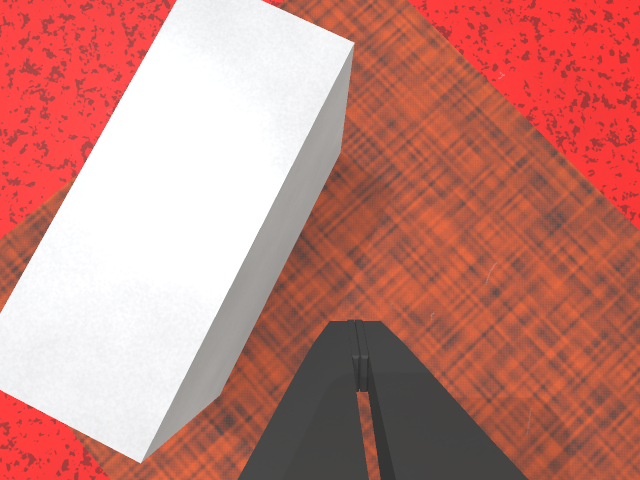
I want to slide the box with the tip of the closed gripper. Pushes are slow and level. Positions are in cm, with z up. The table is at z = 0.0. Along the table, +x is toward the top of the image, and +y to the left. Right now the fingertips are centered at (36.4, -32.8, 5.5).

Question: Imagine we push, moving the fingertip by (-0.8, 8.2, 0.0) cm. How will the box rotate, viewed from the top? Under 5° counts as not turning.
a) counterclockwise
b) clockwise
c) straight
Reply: b

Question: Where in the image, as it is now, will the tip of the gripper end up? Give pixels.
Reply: (73, 361)

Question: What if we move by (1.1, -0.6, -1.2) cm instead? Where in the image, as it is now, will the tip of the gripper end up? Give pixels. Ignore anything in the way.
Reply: (371, 297)

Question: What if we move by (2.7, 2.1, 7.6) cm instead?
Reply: (248, 183)

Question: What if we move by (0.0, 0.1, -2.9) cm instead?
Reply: (345, 330)

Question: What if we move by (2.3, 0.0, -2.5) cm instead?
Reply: (349, 264)
